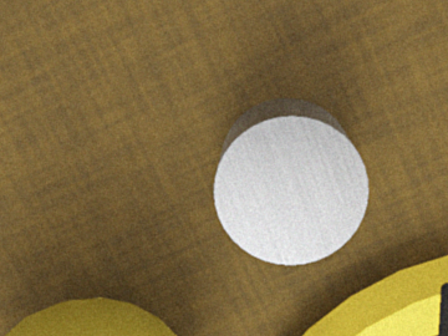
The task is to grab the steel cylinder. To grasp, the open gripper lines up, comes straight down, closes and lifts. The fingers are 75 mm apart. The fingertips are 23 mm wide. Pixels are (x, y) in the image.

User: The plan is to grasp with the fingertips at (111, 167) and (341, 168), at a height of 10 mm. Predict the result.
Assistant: A finger hits the steel cylinder on the way in.
